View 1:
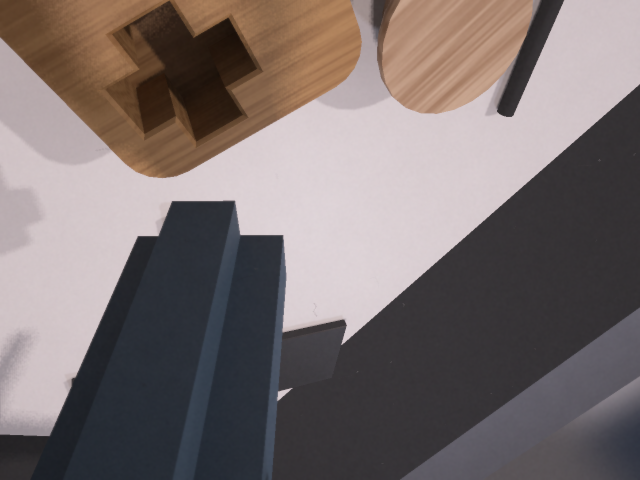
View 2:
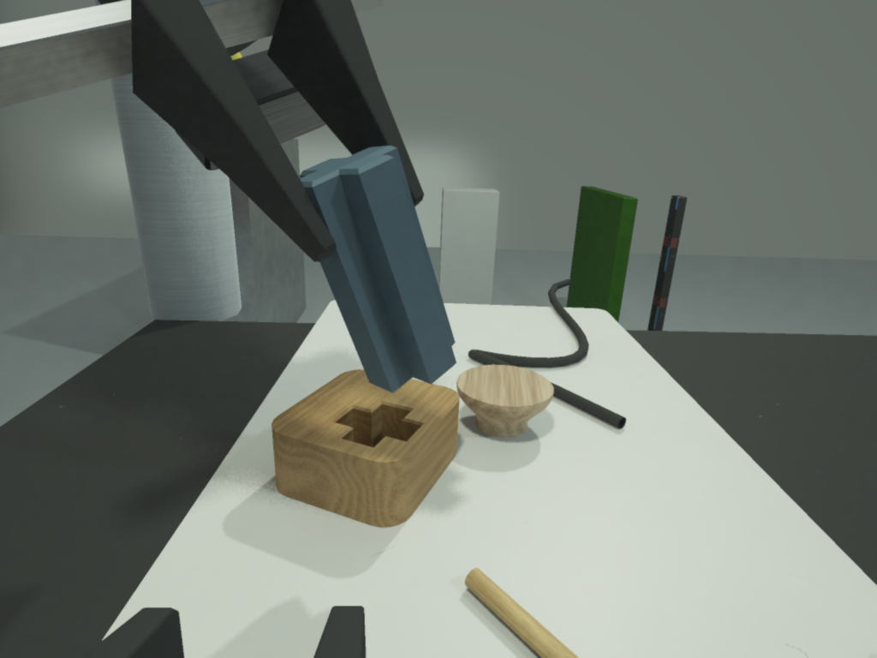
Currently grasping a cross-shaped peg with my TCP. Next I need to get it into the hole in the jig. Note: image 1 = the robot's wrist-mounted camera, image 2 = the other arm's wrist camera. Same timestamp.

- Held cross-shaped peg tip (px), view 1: (215, 253)
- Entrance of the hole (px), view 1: (184, 80)
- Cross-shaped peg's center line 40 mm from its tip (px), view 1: (177, 414)
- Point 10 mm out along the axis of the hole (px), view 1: (191, 100)
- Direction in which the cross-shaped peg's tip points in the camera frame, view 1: [-0.01, -0.65, 0.76]
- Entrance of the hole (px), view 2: (377, 422)
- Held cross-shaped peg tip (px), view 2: (414, 365)
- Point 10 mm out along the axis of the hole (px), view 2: (377, 400)
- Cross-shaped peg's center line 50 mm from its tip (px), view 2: (369, 238)
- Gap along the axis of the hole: 35.4 mm
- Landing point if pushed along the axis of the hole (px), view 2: (412, 449)
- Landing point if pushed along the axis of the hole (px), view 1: (191, 165)

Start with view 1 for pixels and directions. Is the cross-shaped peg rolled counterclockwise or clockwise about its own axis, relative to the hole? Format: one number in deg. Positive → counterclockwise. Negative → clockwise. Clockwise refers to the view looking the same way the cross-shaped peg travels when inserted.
-23

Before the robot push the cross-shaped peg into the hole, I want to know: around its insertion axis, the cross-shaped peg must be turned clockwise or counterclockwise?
Counterclockwise

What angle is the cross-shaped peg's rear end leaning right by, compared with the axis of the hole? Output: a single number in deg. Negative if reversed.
-19

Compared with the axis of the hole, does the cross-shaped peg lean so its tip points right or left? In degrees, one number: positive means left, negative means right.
-19

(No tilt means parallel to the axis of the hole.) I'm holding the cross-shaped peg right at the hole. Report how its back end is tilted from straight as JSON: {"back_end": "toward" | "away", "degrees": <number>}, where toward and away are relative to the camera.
{"back_end": "toward", "degrees": 6}

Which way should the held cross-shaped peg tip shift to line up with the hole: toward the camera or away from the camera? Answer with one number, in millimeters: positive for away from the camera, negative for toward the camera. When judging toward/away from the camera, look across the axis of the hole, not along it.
-24.9

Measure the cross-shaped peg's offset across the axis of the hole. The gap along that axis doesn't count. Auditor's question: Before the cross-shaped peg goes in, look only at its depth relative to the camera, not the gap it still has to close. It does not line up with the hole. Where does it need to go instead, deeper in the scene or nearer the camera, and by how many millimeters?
Nearer the camera, 24.9 mm

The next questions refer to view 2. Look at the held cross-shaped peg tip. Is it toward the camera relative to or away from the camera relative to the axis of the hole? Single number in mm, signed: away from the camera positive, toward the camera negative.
-21.1

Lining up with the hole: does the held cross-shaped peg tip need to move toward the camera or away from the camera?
Away

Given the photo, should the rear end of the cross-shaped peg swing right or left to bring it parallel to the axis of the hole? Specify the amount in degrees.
Right, 18°

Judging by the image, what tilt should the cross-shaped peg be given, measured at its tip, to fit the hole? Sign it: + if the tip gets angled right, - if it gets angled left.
-18°
